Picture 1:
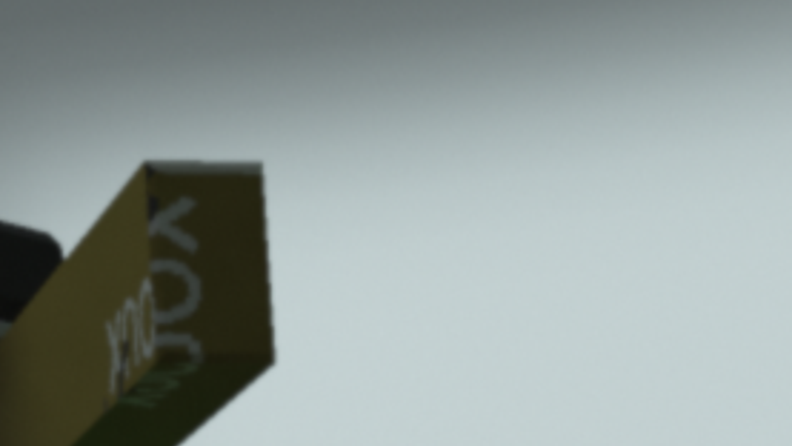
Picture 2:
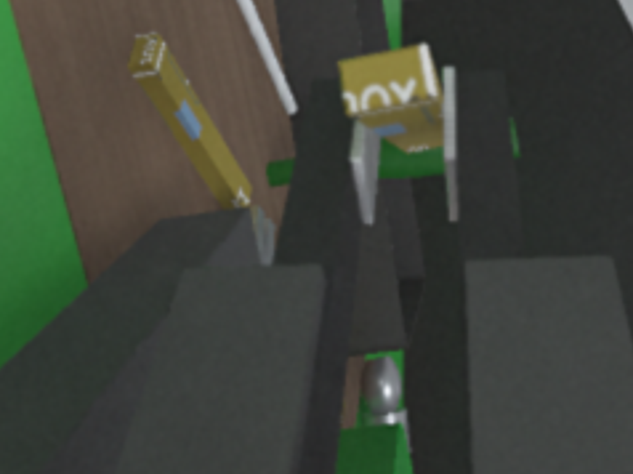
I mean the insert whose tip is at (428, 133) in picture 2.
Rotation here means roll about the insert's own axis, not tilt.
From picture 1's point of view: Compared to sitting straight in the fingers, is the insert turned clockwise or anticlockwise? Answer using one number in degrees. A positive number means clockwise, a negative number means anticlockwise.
+8
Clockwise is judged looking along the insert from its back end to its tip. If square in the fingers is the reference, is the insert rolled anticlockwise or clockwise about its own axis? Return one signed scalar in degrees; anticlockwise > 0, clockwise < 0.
+8
